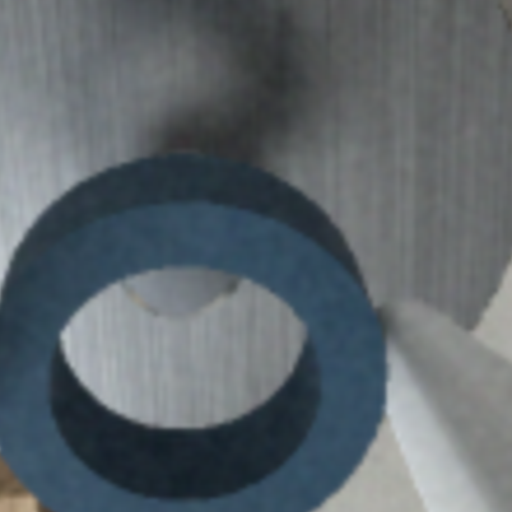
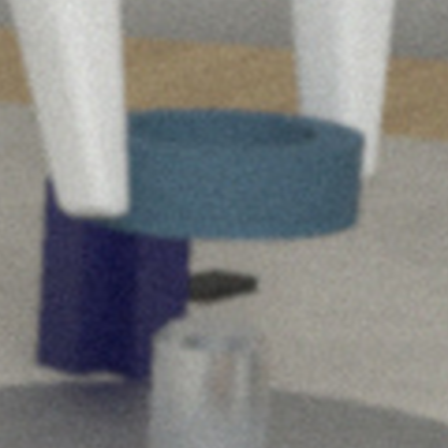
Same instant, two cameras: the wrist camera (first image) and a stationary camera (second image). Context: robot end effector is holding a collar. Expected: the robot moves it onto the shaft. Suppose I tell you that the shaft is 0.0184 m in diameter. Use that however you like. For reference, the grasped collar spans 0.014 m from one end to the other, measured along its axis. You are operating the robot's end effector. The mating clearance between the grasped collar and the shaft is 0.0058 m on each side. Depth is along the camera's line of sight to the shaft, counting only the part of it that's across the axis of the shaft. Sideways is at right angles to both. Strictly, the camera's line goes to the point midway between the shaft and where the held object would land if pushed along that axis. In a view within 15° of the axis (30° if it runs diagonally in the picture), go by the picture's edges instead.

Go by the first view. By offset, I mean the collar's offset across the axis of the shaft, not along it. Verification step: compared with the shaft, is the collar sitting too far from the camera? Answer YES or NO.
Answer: NO

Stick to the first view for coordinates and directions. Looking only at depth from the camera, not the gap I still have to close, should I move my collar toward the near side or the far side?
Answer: Toward the far side.

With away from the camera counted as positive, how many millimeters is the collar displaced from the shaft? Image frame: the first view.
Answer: -2 mm
